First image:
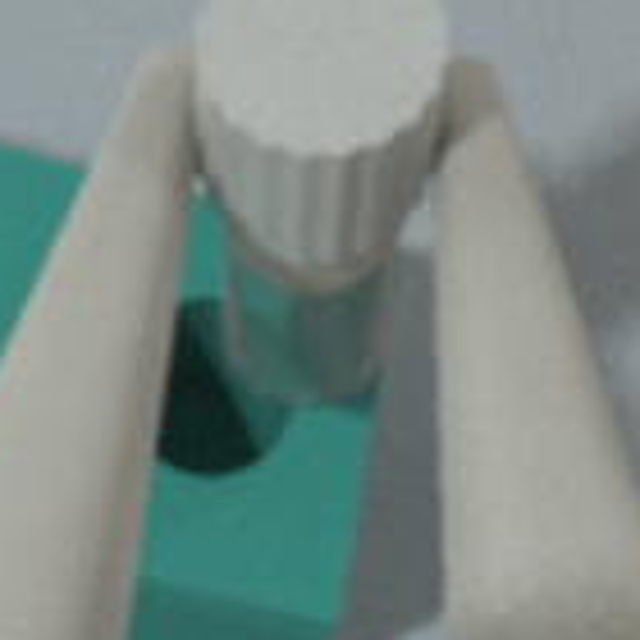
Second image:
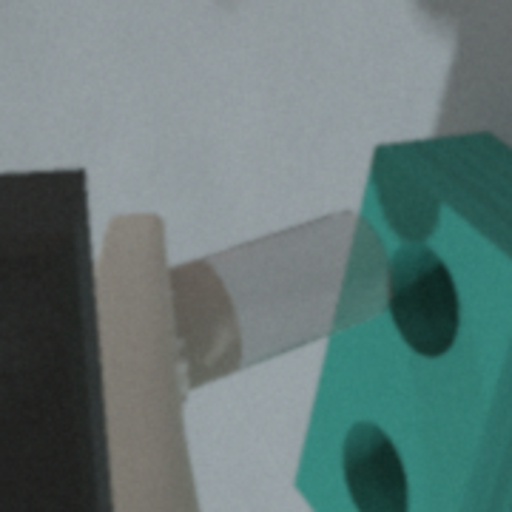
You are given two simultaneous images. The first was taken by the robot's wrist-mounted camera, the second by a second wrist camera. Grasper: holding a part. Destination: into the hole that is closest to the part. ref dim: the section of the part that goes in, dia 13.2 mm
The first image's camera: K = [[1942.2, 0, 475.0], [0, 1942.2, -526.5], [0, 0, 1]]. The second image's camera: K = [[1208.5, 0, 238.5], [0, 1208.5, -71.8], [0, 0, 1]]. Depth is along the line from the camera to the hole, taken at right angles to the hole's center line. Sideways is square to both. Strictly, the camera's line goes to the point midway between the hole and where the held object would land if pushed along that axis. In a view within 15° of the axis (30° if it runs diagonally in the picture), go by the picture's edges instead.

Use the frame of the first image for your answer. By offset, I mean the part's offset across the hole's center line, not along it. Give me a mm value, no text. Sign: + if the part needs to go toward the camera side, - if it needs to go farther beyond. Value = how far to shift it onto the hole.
3.4

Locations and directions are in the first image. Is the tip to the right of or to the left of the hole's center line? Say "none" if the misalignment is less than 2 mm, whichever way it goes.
Right

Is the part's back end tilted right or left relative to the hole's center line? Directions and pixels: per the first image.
Left

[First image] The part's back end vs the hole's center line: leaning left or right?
Left

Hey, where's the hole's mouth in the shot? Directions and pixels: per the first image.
(210, 384)

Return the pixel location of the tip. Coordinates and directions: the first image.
(305, 329)

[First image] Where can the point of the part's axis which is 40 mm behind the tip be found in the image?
(320, 66)

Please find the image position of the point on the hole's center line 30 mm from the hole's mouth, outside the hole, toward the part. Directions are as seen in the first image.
(279, 220)

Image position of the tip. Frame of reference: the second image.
(364, 260)

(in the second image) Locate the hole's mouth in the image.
(421, 299)

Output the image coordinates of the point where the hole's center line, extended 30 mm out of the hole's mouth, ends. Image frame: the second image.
(217, 342)

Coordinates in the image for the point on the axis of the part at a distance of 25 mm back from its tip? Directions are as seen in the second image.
(183, 326)

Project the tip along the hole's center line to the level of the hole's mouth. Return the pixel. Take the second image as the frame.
(420, 250)

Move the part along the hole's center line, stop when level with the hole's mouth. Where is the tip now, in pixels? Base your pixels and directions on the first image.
(284, 373)
